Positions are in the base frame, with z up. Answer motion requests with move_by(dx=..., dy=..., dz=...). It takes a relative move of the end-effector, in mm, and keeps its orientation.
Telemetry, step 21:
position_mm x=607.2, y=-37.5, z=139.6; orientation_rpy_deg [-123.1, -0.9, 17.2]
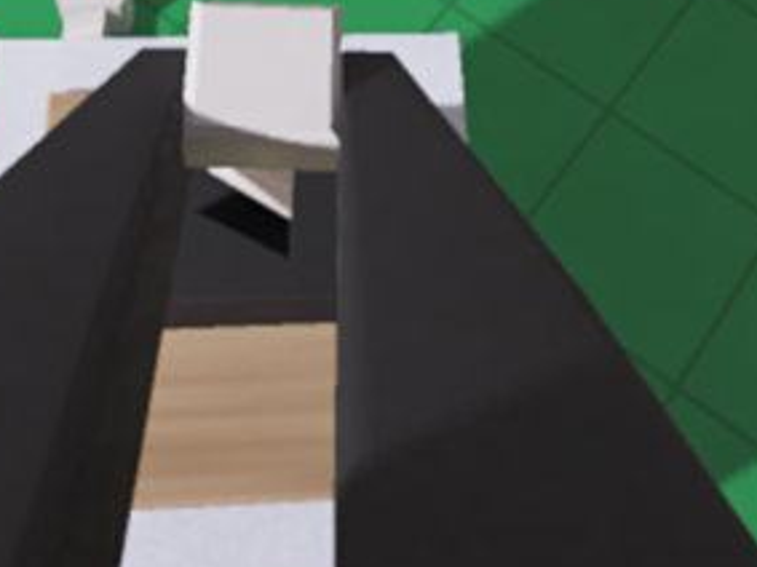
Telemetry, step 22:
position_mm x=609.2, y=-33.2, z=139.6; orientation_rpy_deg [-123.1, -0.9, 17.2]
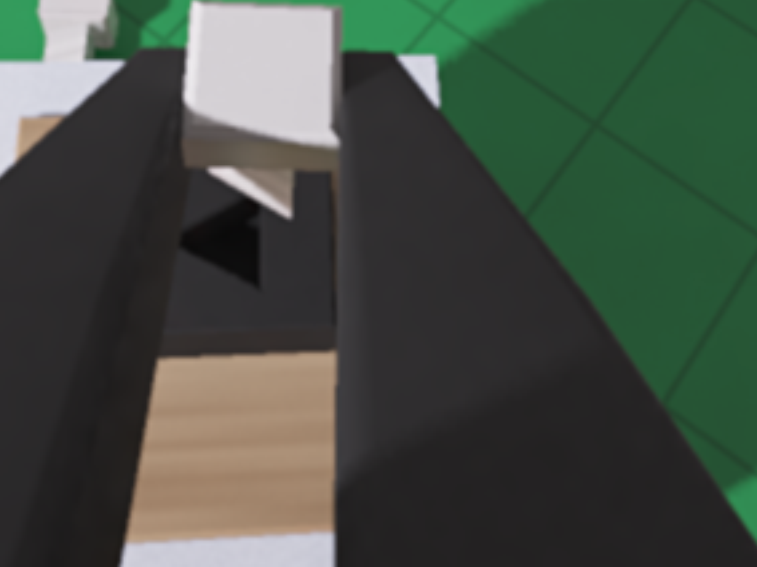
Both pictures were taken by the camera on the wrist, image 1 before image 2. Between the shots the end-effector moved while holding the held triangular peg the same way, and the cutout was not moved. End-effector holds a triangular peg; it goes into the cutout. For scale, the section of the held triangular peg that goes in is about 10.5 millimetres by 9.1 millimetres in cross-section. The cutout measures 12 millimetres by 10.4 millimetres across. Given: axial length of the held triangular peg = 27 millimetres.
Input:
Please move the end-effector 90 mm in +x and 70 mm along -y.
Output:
move_by(dx=90.0, dy=-70.0, dz=0.0)
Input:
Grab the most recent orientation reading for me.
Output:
[-123.1, -0.9, 17.2]
